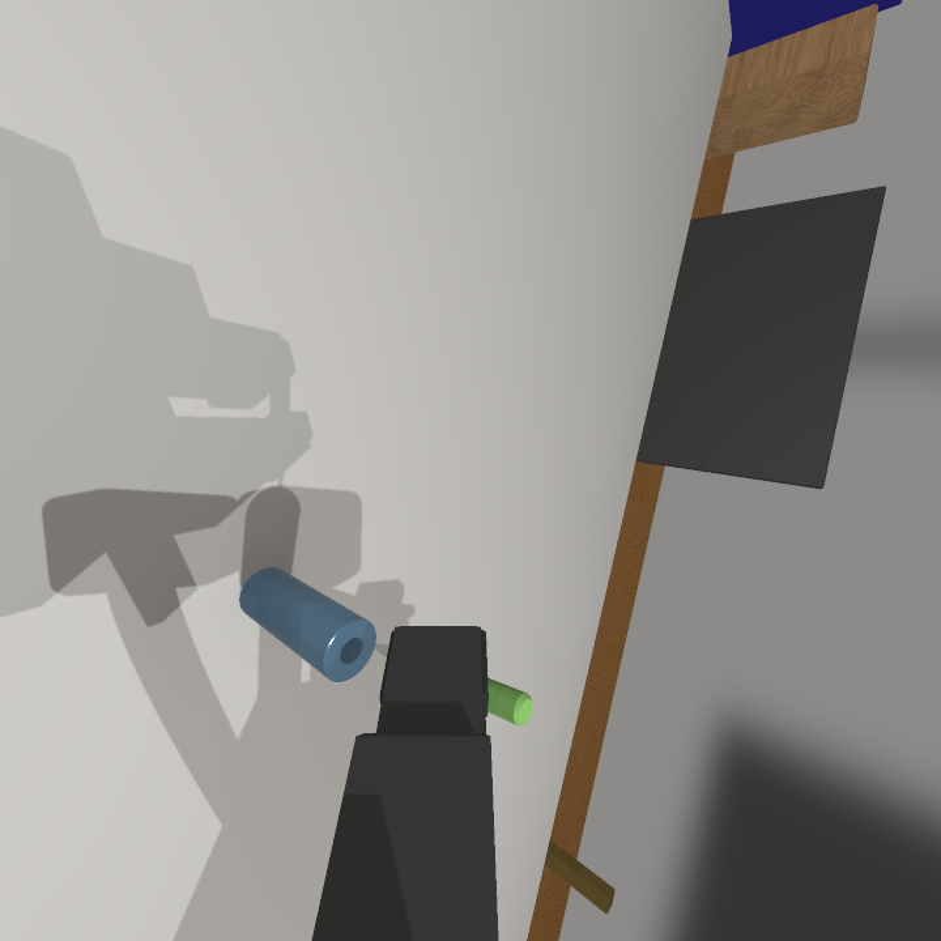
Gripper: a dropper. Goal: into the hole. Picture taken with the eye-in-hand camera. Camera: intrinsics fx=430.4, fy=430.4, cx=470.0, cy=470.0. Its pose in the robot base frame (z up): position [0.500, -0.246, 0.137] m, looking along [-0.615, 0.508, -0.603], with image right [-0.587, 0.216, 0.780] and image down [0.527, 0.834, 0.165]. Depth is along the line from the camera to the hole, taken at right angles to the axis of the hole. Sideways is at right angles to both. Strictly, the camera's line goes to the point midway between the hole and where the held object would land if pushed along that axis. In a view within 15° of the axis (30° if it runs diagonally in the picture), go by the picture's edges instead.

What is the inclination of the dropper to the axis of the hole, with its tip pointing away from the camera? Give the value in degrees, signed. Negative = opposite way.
10.9
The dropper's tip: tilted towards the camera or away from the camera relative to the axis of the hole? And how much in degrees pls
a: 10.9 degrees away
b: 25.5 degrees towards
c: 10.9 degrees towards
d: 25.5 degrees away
a
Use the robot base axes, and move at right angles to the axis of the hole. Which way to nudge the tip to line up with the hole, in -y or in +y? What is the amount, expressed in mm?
3.8 mm +y
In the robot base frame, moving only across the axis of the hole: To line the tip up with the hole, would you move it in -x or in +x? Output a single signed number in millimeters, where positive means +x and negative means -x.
4.0
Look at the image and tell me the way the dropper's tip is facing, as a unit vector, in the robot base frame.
[0.03, 0.21, -0.98]
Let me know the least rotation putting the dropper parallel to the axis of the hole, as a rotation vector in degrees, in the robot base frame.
[-12, 2, 0]
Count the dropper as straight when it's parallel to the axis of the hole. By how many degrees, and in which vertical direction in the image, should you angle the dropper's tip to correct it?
5.0° up
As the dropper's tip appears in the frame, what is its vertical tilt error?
Tip tilted down
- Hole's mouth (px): (351, 650)
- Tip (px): (374, 645)
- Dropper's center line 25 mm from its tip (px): (426, 668)
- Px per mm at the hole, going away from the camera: 2.0
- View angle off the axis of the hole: 48.0 degrees
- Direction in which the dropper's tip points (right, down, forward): [-0.73, 0.02, 0.68]
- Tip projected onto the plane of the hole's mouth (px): (356, 634)
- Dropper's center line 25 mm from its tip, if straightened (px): (431, 681)
